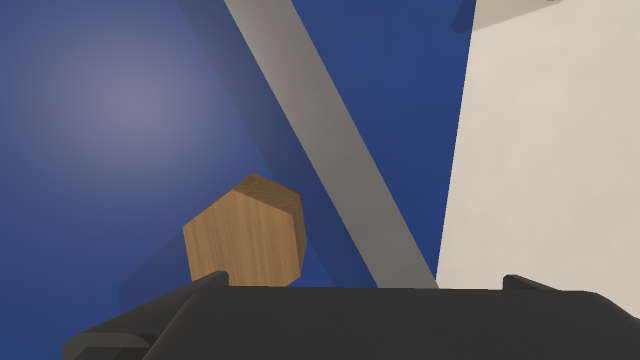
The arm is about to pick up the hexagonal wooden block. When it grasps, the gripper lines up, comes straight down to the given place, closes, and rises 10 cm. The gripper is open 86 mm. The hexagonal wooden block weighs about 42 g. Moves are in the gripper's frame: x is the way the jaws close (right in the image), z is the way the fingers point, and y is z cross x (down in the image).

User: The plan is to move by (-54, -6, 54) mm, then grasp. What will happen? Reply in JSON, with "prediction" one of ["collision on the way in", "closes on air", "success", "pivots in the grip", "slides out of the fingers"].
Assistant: {"prediction": "success"}

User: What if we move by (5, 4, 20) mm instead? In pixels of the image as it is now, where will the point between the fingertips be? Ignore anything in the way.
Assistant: (372, 272)

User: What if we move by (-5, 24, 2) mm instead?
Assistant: (348, 348)
